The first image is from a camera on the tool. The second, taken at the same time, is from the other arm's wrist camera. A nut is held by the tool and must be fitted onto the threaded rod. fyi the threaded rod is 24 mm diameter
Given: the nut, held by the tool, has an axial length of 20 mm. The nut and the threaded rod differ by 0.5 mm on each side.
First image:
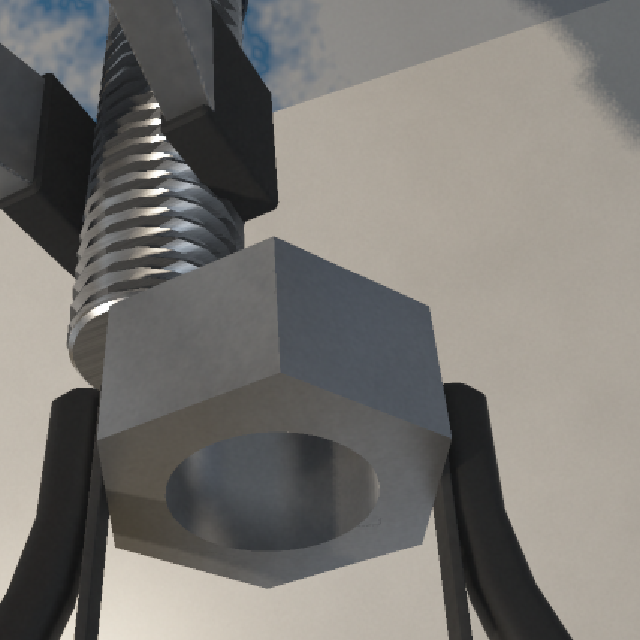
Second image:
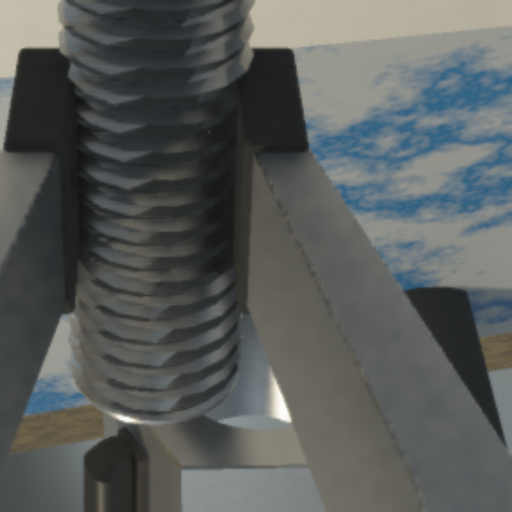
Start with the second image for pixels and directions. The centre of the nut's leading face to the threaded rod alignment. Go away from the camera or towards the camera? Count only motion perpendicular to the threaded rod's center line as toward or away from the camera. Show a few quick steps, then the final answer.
The second image: leading end at (257, 366), threaded rod at (155, 367)
The first image: leading end at (268, 364), threaded rod at (156, 358)
Let g be the gap along the axis, d the offset away from the second image's camera, and s the offset to the right in the second image
s ≈ 14.2 mm
In the second image it looks -0.2 mm out along the axis: 0.75 g - 0.66 d + 0.03 s = -0.2
In the first image it looks -0.2 mm out along the axis: 0.77 g + 0.5 d - 0.4 s = -0.2
Solving: g = 3.7 mm, d = 5.2 mm
So: towards
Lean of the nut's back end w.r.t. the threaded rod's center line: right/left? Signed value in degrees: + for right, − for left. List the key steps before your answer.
Leading end at (257, 366)
20 mm back along its center line: (256, 472)
If it were straight, that would be at (252, 471)
The difference has a component of 3.1 px right
At about 6.76 px/mm, that's 3.1 / 6.76 = 0.5 mm
Its back end leans asin(0.5 / 20) = 1° that way, so its leading end points left
So: +1
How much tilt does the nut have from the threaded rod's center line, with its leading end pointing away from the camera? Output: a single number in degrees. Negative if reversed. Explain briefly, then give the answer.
Leading end at (257, 366)
20 mm back along its center line: (256, 472)
If it were straight, that would be at (252, 471)
The difference has a component of 1.7 px towards the camera
At about 5.11 px/mm, that's 1.7 / 5.11 = 0.3 mm
Its back end leans asin(0.3 / 20) = 1° that way, so its leading end points away from the camera
So: +1
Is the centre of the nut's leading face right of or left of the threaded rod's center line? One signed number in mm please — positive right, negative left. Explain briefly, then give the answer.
Leading end at (257, 366), threaded rod at (155, 367)
Gap along the axis ≈ 3.7 mm
Pushed straight on, it lands at (257, 346)
Its miss has a component of 101.8 px right
Scale that way ≈ 7.17 px/mm
Offset = 101.8 / 7.17 = 14.2 mm
So: +14.2
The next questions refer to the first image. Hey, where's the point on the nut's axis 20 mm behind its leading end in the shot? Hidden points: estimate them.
(272, 493)
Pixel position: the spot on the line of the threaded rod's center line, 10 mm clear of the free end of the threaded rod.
(152, 419)
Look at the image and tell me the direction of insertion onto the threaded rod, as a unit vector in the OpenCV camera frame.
[-0.03, -0.81, 0.59]
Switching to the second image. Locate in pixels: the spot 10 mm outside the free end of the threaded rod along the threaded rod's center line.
(155, 422)
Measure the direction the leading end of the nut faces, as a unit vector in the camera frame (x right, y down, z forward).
[-0.02, -0.91, -0.42]
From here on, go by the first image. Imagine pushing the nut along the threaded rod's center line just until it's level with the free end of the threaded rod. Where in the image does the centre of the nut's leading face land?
(267, 342)
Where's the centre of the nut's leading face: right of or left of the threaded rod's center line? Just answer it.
right
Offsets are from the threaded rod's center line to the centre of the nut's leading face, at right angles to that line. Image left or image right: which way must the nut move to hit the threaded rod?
Image left
